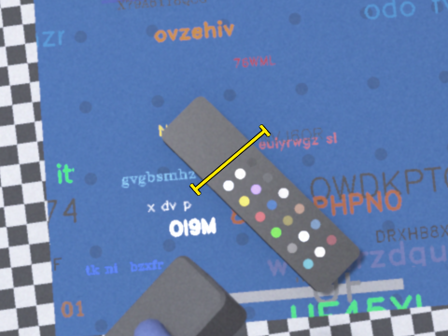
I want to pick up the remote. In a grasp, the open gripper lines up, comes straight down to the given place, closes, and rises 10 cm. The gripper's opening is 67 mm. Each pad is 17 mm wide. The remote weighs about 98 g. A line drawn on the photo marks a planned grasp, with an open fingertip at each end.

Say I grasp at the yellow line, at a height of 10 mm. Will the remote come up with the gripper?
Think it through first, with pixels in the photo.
Open fingertips: [195, 189] and [264, 130]
Way in: clear.
The fingers overlap it by 7 mm from their tips.
Width at the pads: 44 mm
Once gripped, the pads press on it head-on.
Weight: about 98 g
Center of mass: [259, 194], 33 mm horizontally from the middle of where it's gripped
The pads can hold that.
Answer: Yes
